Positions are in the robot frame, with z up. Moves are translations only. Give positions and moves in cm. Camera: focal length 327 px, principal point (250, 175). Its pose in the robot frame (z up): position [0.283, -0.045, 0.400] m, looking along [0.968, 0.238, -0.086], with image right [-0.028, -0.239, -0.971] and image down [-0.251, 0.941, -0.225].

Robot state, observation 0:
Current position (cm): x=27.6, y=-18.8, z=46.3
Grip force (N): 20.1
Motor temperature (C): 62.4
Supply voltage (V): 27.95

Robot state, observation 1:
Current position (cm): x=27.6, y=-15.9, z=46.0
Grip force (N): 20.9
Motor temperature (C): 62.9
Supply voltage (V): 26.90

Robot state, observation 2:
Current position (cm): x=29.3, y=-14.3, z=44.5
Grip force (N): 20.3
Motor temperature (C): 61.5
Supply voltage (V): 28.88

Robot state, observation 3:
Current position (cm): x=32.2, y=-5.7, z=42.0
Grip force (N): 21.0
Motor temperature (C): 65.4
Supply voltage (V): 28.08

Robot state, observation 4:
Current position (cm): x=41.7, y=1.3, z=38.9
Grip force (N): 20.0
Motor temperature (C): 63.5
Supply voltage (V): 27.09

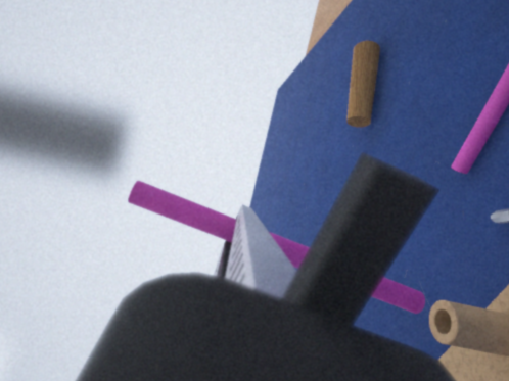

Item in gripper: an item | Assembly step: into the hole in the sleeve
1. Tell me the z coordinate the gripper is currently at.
38.9 cm

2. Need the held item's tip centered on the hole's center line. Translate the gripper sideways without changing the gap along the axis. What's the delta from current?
x=0.0, y=0.7, z=0.0

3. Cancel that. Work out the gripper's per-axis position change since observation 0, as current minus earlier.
x=14.1, y=20.1, z=-7.4
